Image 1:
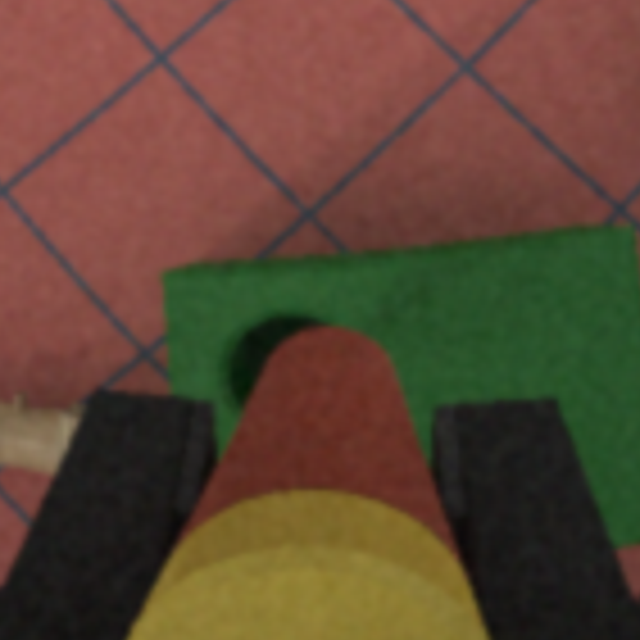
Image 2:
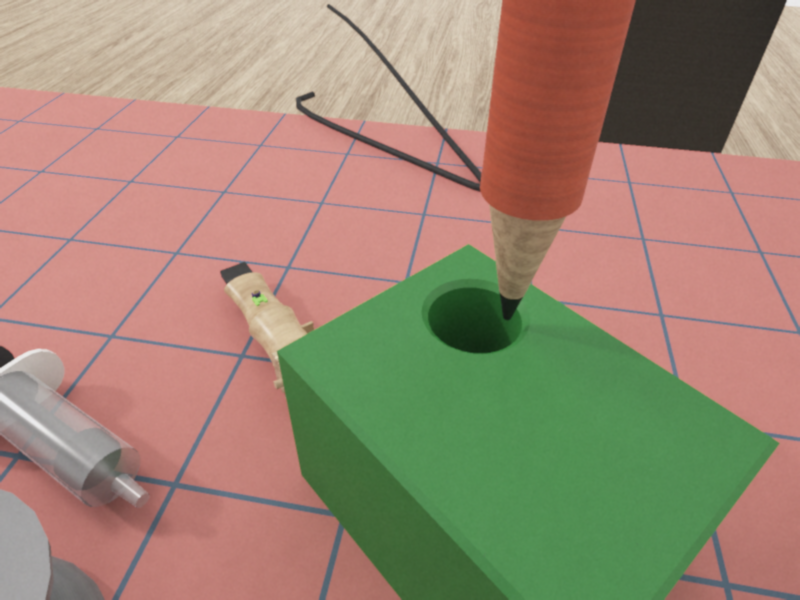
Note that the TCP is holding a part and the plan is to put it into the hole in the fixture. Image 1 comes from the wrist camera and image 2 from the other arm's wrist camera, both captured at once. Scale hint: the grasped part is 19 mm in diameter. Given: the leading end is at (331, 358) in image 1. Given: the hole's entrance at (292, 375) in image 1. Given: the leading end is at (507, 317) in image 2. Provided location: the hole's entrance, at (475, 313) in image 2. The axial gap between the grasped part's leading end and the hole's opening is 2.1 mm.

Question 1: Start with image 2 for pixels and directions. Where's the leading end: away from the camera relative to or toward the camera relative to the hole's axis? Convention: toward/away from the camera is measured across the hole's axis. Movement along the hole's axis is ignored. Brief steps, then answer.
Leading end at (507, 317), hole at (475, 313)
Gap along the axis ≈ 2.1 mm
Pushed straight in, it lands at (505, 324)
Its miss has a component of 5.1 px toward the camera
Scale that way ≈ 2.98 px/mm
Offset = 5.1 / 2.98 = 1.7 mm
=> Toward
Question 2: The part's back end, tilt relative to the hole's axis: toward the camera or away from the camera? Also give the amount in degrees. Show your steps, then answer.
Leading end at (507, 317)
50 mm back along its center line: (547, 105)
If it were straight, that would be at (548, 104)
The difference has a component of 1.0 px toward the camera
At about 2.43 px/mm, that's 1.0 / 2.43 = 0.4 mm
Its back end leans asin(0.4 / 50) = 0° that way
=> 0°
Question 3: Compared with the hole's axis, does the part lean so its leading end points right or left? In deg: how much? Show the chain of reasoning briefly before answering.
Leading end at (507, 317)
50 mm back along its center line: (547, 105)
If it were straight, that would be at (548, 104)
The difference has a component of 1.5 px left
At about 6.09 px/mm, that's 1.5 / 6.09 = 0.2 mm
Its back end leans asin(0.2 / 50) = 0° that way
=> 0°
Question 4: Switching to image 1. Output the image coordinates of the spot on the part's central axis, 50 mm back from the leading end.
(328, 408)
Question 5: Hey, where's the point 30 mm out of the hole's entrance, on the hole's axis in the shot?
(283, 402)
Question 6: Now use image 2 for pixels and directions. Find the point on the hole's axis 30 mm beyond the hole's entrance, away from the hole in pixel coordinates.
(490, 205)
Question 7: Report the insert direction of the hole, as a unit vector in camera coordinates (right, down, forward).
[-0.01, 0.75, 0.67]
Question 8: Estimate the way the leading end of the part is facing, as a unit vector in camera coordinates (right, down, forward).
[-0.01, 0.74, 0.67]
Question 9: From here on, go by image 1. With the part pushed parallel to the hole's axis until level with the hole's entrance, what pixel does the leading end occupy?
(332, 357)
